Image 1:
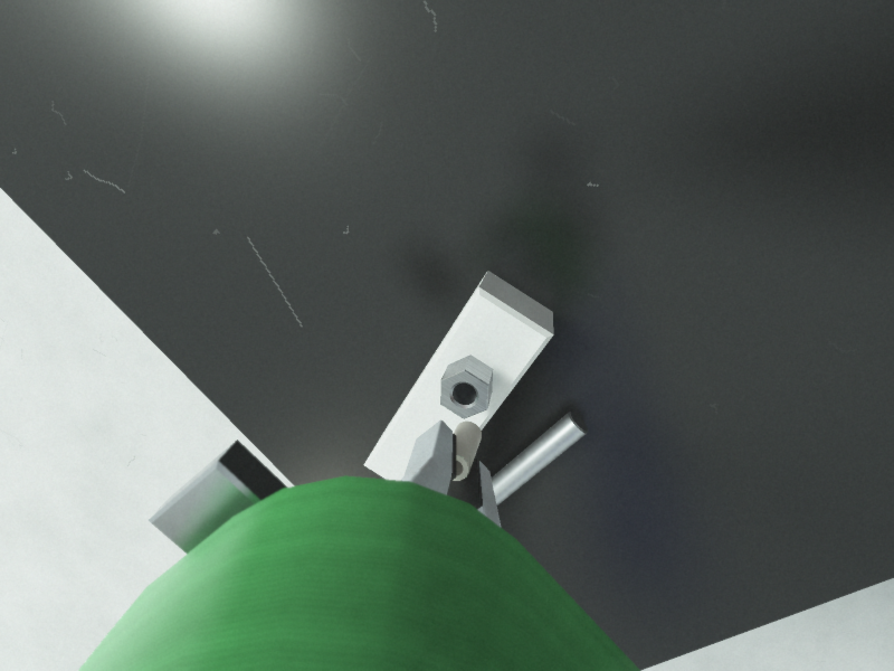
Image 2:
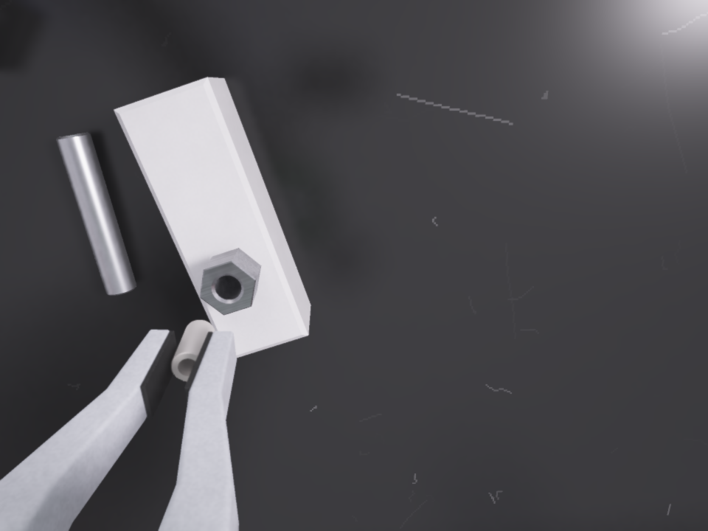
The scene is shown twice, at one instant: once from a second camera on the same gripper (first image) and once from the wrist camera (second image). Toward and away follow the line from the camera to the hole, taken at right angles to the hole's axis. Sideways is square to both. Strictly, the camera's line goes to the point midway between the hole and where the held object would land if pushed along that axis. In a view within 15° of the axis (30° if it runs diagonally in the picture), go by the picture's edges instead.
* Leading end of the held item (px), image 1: (468, 433)
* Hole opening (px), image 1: (464, 395)
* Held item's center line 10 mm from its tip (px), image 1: (461, 450)
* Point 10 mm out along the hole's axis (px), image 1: (459, 408)
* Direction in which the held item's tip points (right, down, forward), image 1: [0.24, -0.28, 0.93]
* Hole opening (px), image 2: (227, 288)
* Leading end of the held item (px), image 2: (200, 333)
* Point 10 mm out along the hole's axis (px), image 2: (221, 300)
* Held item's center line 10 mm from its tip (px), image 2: (194, 350)
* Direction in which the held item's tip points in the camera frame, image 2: [-0.12, -0.32, 0.94]
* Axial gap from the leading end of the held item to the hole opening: 24 mm
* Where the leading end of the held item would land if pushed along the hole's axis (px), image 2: (217, 299)
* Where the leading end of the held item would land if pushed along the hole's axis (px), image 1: (478, 397)
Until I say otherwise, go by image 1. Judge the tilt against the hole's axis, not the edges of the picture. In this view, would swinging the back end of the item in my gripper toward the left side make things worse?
Yes
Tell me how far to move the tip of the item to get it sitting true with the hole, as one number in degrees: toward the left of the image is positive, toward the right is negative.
3°
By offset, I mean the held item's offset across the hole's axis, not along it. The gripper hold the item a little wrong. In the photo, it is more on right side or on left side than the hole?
Right side
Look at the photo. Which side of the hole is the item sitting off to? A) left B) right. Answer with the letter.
B
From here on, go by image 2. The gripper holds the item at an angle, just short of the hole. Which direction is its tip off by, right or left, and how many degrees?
Left, 4 degrees
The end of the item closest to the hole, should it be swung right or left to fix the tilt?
It should be swung right.
